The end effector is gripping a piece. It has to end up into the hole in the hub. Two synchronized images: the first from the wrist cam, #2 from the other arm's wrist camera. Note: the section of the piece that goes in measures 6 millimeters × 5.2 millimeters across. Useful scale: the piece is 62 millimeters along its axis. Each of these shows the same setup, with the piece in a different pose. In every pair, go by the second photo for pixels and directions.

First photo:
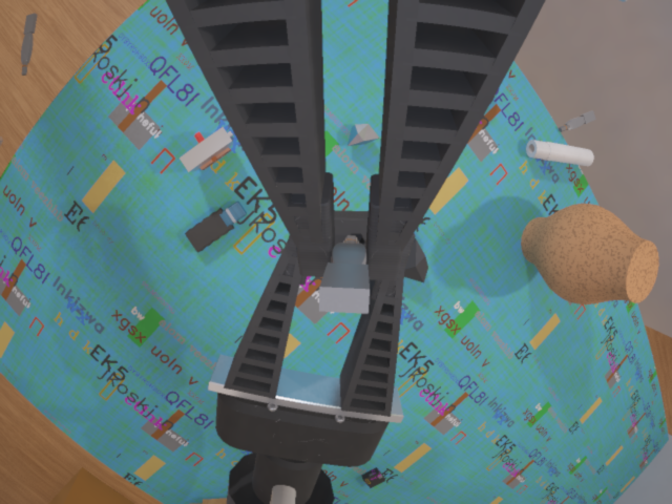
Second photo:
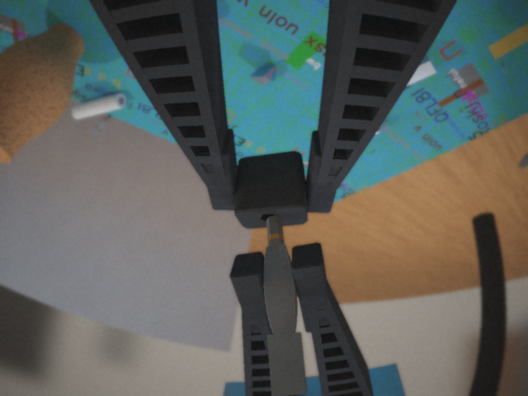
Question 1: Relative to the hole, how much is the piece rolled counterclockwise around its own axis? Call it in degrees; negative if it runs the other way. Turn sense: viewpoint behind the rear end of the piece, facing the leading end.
0.0
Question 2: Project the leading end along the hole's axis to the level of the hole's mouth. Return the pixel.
(273, 217)
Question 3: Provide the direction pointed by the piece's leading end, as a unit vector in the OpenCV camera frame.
[-0.07, -0.85, 0.52]

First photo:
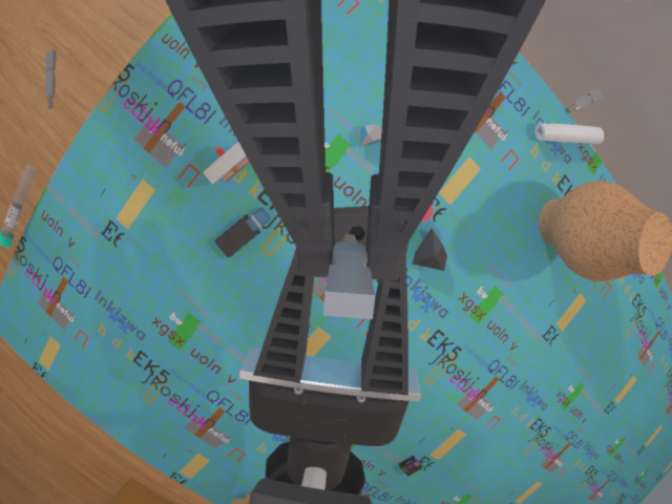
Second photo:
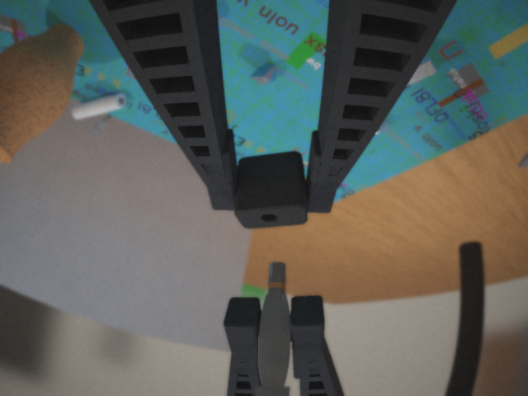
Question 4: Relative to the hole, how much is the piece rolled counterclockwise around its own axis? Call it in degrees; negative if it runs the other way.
-8.0
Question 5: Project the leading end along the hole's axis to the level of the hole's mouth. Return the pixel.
(277, 218)
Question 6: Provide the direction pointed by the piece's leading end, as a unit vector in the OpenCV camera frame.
[0.04, -0.85, 0.52]

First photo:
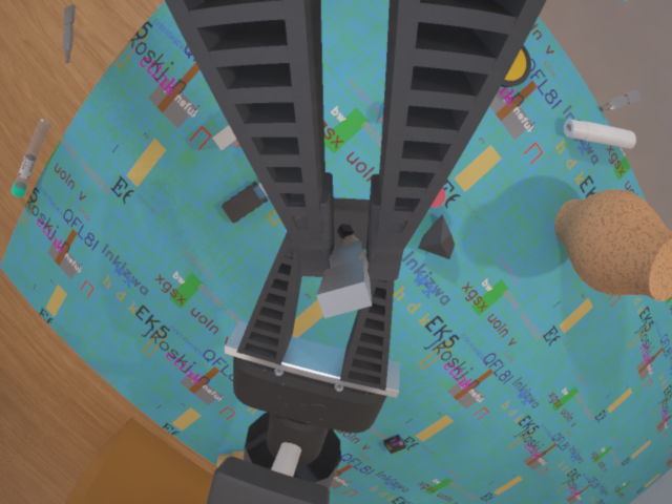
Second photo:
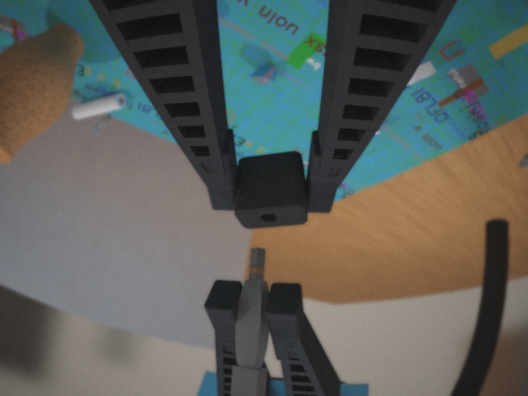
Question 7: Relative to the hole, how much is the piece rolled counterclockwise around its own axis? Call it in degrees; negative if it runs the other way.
+19.2
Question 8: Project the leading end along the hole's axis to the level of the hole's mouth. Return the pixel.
(259, 218)
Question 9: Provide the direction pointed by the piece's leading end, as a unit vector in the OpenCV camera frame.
[0.07, -0.92, 0.39]

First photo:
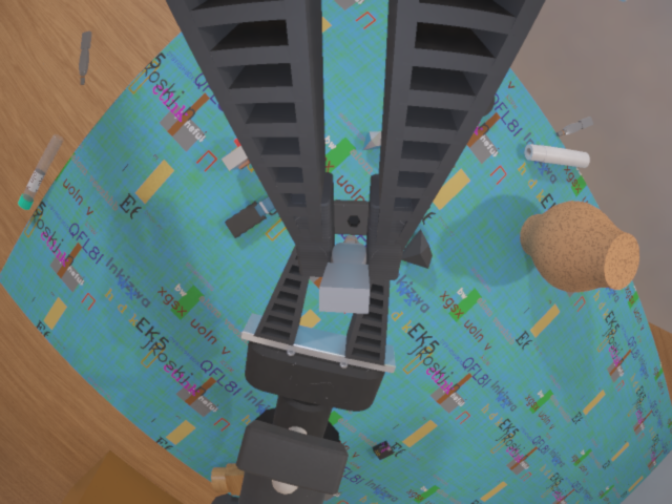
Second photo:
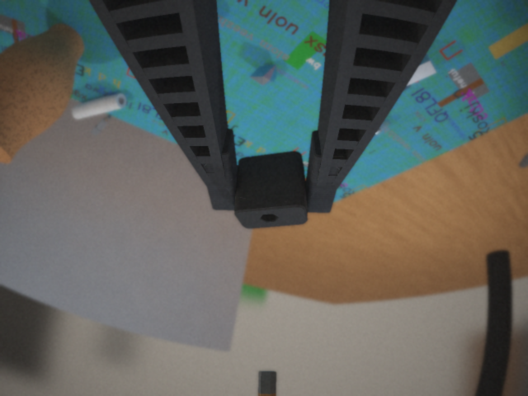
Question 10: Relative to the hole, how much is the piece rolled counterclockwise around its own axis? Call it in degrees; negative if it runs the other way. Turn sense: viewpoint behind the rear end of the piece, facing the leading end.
0.0
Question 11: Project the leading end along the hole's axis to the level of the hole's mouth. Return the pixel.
(269, 218)
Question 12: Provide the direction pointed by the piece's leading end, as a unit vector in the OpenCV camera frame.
[0.02, -0.86, 0.50]

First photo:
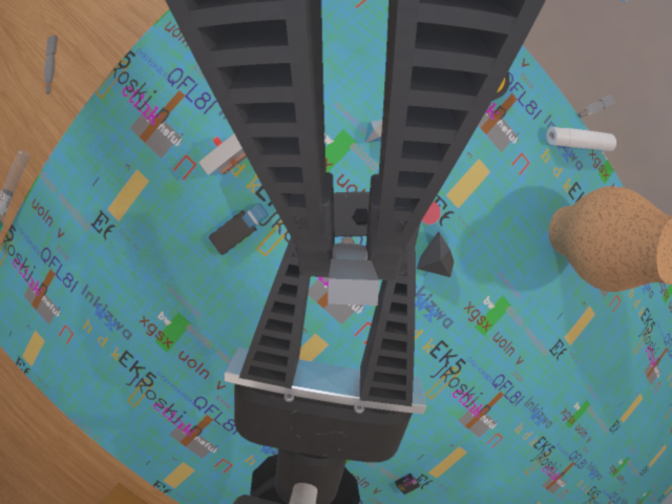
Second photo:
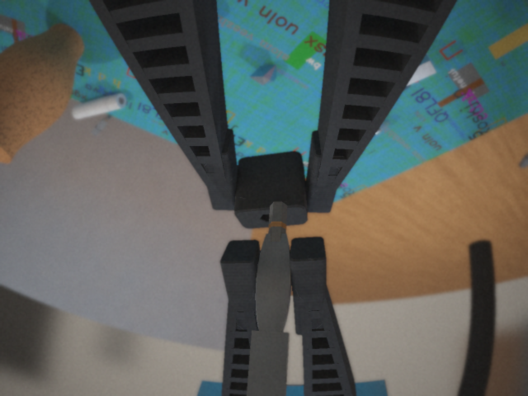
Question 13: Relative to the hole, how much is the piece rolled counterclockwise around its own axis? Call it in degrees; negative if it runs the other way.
-3.8
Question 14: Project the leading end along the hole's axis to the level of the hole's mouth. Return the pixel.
(278, 204)
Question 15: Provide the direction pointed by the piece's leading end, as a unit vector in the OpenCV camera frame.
[0.07, -0.87, 0.49]
